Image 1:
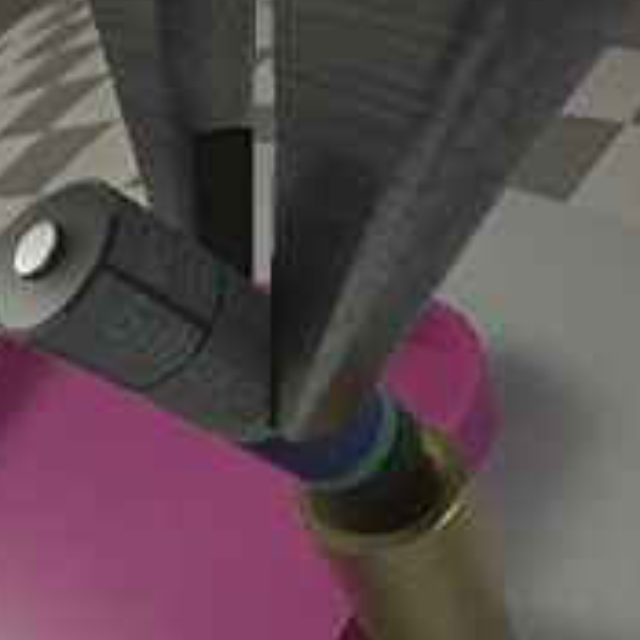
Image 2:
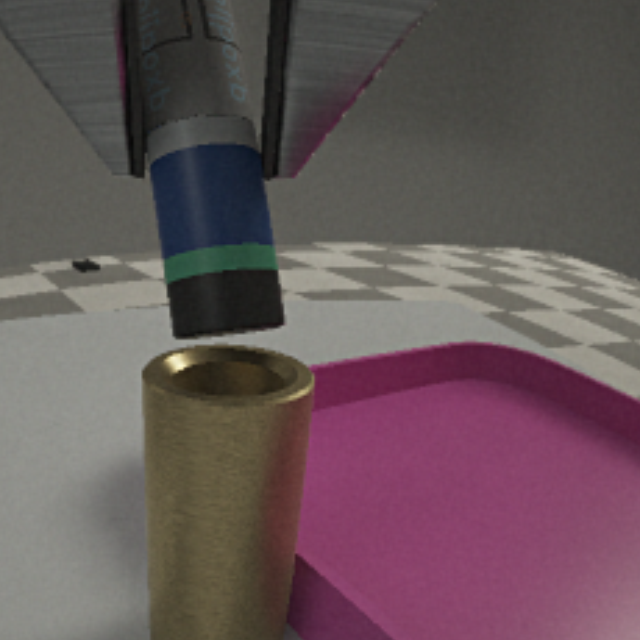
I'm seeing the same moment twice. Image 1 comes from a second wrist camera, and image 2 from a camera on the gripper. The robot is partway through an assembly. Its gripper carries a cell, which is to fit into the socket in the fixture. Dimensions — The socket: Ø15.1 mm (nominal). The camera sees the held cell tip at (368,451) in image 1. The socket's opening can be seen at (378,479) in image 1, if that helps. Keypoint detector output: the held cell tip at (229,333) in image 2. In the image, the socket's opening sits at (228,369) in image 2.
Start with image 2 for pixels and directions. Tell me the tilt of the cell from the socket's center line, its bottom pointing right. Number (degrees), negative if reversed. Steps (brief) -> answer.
Bottom at (229,333)
30 mm back along its center line: (196,112)
If it were straight, that would be at (234,92)
The difference has a component of 39.7 px left
At about 8.22 px/mm, that's 39.7 / 8.22 = 4.8 mm
Its upper end leans asin(4.8 / 30) = 9° that way, so its bottom points right
Answer: 9

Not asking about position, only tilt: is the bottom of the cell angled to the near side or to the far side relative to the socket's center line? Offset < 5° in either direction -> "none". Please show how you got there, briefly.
If it were straight, the cell would be seen about 73° from end-on
It's seen about 92° from end-on
Its upper end leans 92 - 73 = 19° to the far side, so its bottom points to the near side
Answer: near side
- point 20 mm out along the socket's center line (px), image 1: (323,366)
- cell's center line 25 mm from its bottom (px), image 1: (244,368)
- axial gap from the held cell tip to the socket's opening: 5.1 mm
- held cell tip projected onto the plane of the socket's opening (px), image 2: (228,370)
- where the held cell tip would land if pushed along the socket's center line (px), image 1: (380,478)
